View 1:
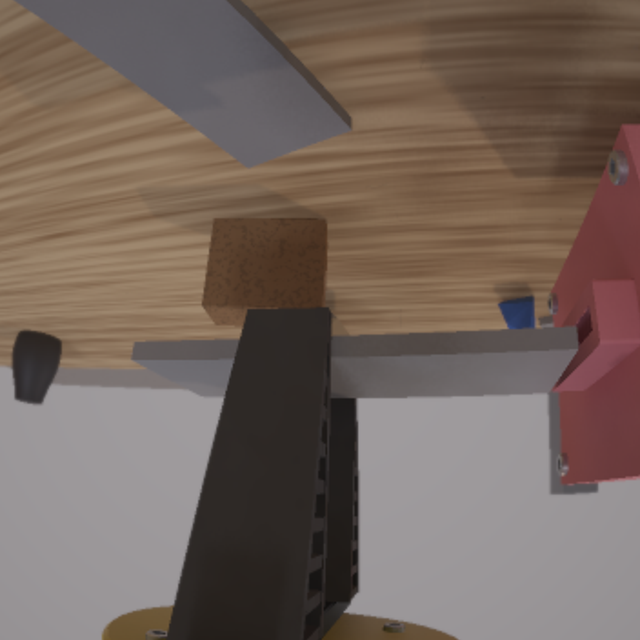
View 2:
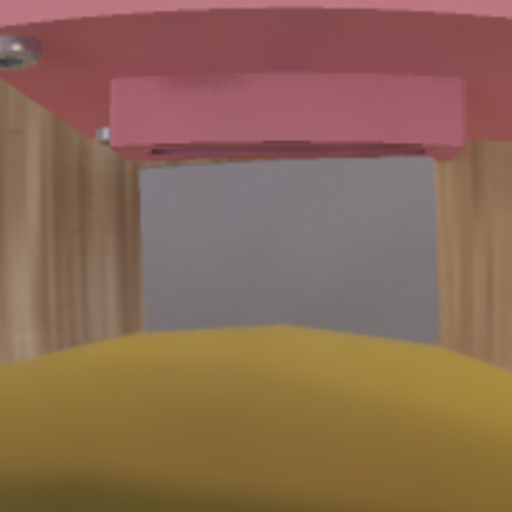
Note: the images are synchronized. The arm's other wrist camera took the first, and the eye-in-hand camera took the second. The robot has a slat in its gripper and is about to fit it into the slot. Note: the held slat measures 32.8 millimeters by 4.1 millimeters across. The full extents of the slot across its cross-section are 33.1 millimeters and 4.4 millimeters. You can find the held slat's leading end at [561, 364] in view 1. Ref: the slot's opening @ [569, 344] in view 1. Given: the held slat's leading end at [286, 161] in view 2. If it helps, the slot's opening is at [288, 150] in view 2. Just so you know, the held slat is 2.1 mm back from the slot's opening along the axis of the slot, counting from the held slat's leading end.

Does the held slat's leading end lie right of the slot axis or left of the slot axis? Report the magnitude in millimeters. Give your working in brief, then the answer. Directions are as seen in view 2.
Tip at [286, 161], slot at [288, 150]
Gap along the axis ≈ 2.1 mm
Pushed straight in, it lands at [286, 144]
Its miss has a component of 1.9 px left
Scale that way ≈ 8.69 px/mm
Offset = 1.9 / 8.69 = 0.2 mm
Final answer: left, 0.2 mm
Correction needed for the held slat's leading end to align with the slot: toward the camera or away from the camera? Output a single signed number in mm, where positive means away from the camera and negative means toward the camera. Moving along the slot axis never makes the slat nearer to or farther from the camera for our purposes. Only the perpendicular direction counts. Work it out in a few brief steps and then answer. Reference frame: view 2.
View 2: tip at [286, 161], slot at [288, 150]
View 1: tip at [561, 364], slot at [569, 344]
Let g be the gap along the axis, d the offset away from view 2's camera, and s the offset to the right in view 2
s ≈ -0.2 mm
In view 2 it looks 1.3 mm out along the axis: 0.98 g + 0.18 d = 1.3
In view 1 it looks 3.9 mm across the axis (down is positive): -0.97 d + 0.26 s = 3.9
Solving: g = 2.1 mm, d = -4.1 mm
Final answer: +4.1
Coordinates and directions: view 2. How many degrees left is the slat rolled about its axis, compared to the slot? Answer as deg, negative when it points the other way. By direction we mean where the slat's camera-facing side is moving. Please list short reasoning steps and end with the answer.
Across its tip, its midline runs from [143, 170] to [431, 159]
Matched to the slot, that would run from [142, 170] to [430, 160]
So it's rolled about 2° left
Final answer: +2
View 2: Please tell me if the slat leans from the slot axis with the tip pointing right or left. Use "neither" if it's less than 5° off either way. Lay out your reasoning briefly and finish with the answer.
Tip at [286, 161]
10 mm back along its center line: [289, 248]
If it were straight, that would be at [286, 248]
The difference has a component of 3.2 px right
At about 8.9 px/mm, that's 3.2 / 8.9 = 0.4 mm
Its tail end leans asin(0.4 / 10) = 2° that way, so its tip points left
Final answer: neither
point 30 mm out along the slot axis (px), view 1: [425, 348]
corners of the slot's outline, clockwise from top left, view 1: [589, 305], [592, 329], [554, 373], [552, 355]
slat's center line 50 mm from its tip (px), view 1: [320, 371]
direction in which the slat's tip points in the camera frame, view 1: [0.95, -0.04, -0.30]
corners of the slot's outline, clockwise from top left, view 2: [145, 150], [430, 150], [425, 156], [152, 156]
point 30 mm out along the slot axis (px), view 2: [287, 401]
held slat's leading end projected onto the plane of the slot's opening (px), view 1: [571, 364]
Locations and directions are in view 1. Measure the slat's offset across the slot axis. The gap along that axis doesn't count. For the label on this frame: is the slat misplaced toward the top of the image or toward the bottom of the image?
Bottom
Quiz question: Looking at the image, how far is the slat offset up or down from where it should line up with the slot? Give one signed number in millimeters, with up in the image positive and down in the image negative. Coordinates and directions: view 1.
-3.9 mm
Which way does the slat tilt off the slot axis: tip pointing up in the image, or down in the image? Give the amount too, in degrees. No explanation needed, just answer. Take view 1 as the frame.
up, 1°
